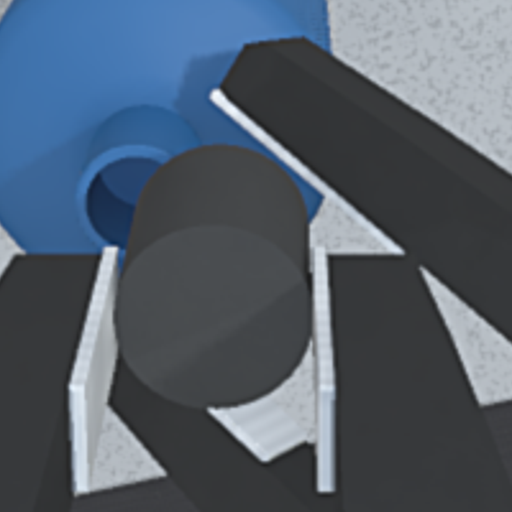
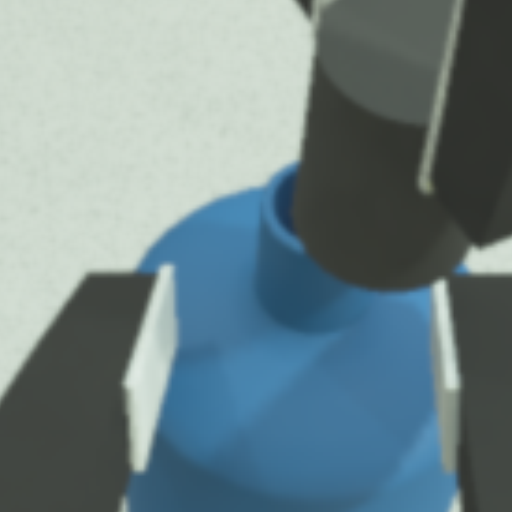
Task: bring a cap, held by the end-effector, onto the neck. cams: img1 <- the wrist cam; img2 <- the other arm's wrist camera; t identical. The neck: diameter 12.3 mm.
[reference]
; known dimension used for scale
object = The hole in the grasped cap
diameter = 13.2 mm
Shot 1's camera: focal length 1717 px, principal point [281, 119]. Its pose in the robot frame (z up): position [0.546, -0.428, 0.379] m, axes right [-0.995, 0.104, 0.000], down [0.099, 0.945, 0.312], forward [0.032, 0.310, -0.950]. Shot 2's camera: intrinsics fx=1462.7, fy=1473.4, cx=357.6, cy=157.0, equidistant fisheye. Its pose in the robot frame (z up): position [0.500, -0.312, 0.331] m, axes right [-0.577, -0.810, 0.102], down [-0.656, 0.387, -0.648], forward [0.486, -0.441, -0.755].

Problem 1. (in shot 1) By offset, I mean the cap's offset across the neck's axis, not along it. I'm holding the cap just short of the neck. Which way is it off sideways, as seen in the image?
Right.
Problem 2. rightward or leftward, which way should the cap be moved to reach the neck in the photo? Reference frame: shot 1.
leftward
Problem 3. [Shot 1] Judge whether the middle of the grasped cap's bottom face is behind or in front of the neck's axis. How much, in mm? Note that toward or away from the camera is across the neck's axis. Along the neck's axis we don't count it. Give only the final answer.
in front, 2.0 mm
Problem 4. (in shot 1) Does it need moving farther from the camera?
Yes.
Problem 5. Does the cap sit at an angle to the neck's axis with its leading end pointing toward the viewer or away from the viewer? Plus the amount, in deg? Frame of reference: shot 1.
away, 1 deg
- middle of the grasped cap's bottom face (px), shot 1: [221, 226]
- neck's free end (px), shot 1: [136, 204]
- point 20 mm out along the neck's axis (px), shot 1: [118, 286]
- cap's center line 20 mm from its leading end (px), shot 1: [214, 311]
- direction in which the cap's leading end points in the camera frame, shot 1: [0.00, -0.29, 0.96]
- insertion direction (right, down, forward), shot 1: [0.00, -0.31, 0.95]
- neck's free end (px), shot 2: [324, 204]
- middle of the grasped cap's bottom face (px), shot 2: [383, 219]
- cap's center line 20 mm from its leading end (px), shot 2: [417, 60]
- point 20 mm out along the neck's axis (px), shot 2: [344, 56]
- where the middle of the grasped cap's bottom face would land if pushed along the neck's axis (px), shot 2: [374, 268]
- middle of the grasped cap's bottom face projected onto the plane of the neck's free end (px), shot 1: [223, 198]
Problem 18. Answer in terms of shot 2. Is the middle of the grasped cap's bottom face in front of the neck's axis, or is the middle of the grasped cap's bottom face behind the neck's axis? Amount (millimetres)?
in front, 6.5 mm
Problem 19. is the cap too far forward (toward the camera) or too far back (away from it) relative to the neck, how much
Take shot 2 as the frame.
too far forward, 6.5 mm
